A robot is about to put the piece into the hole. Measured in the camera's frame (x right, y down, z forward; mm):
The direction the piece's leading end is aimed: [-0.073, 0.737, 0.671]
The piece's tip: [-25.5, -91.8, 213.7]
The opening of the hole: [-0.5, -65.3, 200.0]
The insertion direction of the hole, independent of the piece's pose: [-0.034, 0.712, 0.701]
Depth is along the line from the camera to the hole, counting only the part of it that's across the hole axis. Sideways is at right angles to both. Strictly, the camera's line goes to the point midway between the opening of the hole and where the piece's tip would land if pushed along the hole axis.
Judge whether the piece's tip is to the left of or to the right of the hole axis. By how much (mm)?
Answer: 23.8 mm left
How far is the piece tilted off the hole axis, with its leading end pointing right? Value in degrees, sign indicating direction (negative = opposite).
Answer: -2
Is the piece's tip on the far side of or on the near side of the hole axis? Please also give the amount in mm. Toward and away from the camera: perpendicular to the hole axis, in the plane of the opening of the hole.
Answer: 29.6 mm to the far side
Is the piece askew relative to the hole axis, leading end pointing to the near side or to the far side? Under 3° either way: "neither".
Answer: neither
